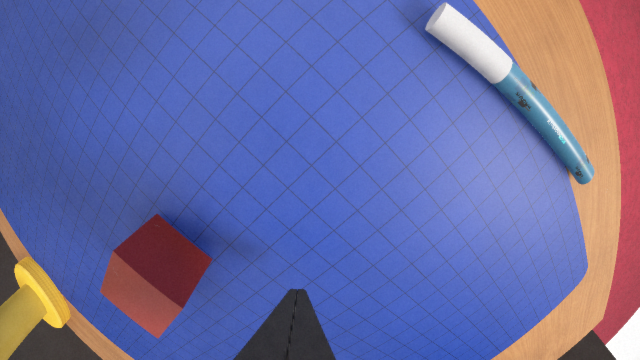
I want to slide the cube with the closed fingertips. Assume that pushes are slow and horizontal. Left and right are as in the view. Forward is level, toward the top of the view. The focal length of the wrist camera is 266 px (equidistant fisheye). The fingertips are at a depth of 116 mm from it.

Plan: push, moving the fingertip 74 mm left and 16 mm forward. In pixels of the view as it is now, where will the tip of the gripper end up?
(153, 253)

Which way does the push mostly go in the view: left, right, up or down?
left

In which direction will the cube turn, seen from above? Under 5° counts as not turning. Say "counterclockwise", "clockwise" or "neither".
counterclockwise

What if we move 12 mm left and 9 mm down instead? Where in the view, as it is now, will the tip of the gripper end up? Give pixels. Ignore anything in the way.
(275, 279)

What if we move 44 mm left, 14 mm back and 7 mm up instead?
(211, 315)

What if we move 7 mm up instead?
(296, 303)

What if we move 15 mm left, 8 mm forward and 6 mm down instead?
(267, 270)

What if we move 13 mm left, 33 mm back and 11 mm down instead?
(279, 320)
